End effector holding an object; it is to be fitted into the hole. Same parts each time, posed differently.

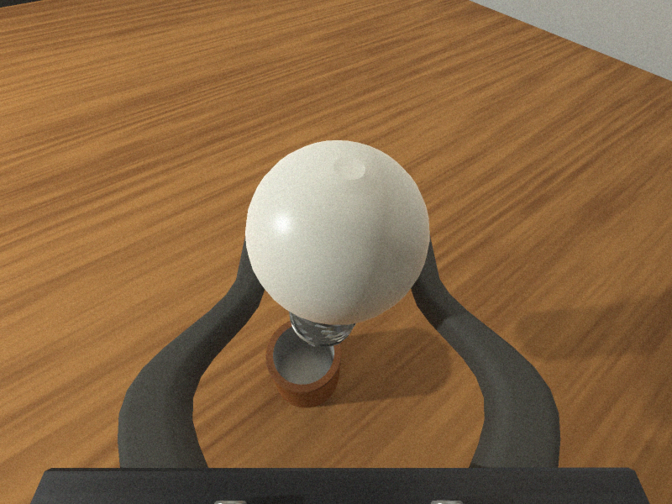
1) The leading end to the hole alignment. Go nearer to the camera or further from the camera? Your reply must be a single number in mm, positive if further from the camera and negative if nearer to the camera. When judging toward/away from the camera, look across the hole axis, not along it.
-4
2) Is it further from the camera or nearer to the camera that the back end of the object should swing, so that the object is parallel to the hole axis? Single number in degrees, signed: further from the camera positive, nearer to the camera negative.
3

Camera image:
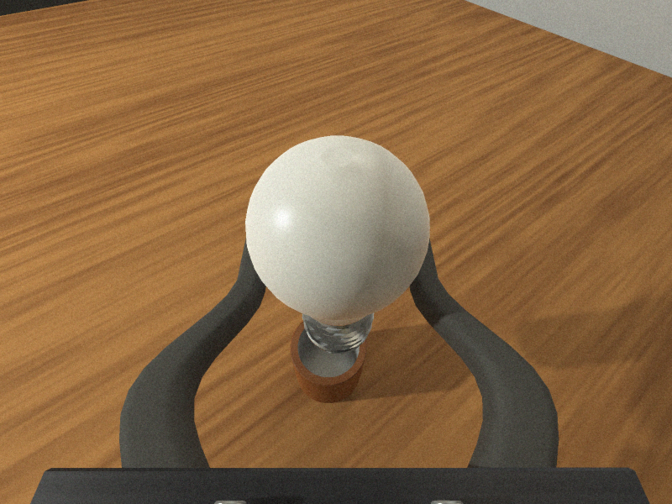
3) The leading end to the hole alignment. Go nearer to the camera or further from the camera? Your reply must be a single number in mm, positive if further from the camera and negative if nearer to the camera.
0
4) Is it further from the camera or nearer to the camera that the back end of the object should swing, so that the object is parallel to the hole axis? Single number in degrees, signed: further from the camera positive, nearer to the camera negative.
0

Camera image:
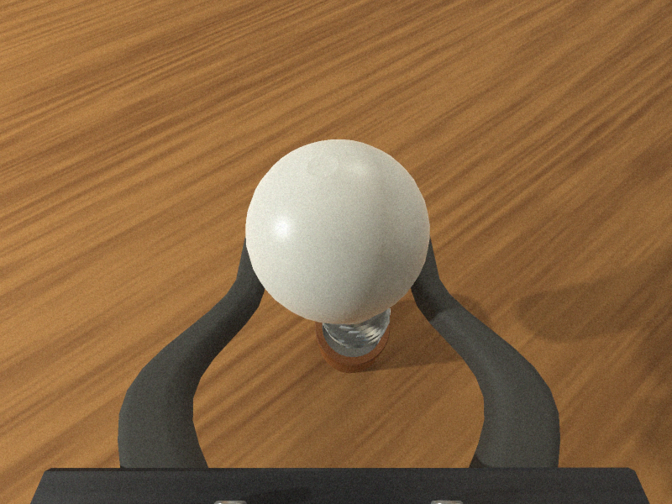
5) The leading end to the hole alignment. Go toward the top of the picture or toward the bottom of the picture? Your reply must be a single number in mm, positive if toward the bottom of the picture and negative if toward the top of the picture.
-2
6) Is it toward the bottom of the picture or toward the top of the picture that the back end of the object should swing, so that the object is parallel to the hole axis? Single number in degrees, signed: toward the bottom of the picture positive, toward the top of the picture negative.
8

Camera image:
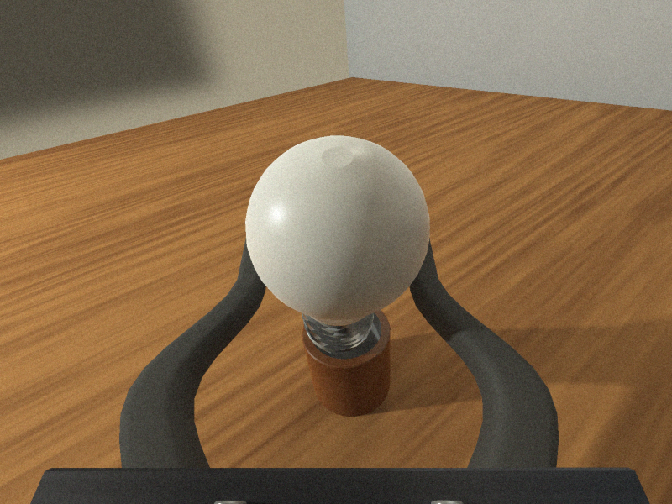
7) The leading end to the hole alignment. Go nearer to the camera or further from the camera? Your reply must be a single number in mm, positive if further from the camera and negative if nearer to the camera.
-1
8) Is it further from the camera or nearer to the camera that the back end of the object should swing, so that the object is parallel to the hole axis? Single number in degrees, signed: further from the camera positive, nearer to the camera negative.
18

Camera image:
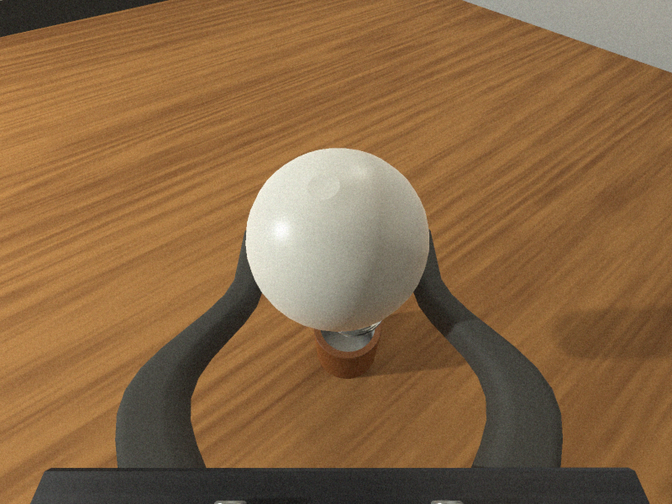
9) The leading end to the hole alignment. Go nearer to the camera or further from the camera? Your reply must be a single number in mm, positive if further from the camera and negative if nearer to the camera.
8
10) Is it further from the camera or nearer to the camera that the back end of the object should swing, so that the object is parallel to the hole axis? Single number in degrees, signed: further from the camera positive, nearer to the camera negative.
10
